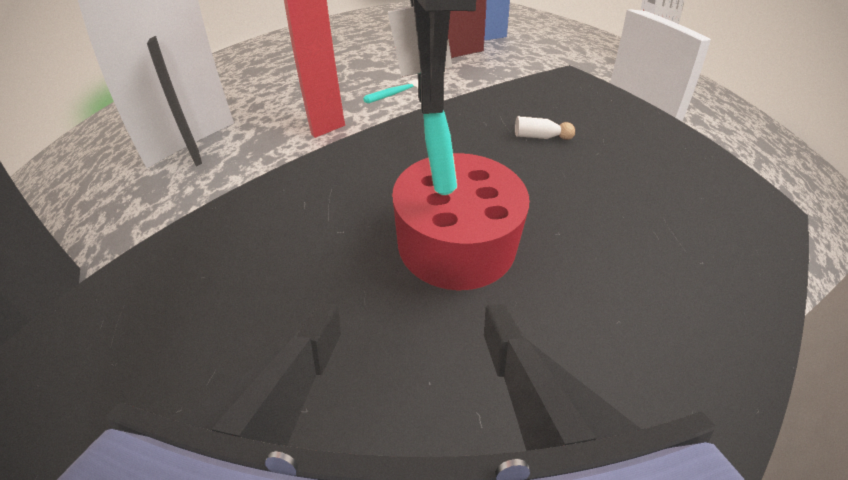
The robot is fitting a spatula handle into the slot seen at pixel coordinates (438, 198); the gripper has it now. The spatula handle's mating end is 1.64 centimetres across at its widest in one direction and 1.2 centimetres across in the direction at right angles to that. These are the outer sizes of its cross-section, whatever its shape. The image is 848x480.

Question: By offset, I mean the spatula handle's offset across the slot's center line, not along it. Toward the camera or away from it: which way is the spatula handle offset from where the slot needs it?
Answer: Toward
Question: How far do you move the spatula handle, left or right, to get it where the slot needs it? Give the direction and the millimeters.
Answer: 5.7 mm left
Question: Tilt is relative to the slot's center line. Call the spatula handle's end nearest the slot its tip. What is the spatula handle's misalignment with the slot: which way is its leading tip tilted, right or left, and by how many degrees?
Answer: Right, 9 degrees
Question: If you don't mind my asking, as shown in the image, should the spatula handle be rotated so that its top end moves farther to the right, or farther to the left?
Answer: Its top end should move 9° farther to the right.
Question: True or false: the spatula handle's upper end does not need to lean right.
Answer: false
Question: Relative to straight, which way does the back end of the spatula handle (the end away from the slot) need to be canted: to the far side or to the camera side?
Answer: Camera side
